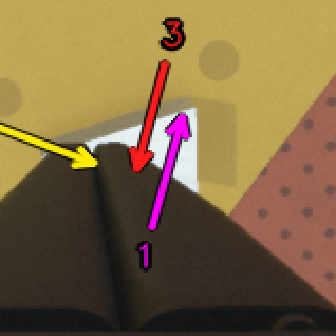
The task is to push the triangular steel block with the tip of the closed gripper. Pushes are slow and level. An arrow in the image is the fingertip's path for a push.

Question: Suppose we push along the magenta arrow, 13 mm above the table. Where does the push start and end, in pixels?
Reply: From (152, 227) to (182, 117)

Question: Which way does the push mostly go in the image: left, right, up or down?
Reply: up

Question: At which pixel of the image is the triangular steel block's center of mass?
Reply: (140, 145)

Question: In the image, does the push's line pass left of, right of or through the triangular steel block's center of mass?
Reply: Right of it

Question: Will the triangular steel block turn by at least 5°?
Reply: Yes
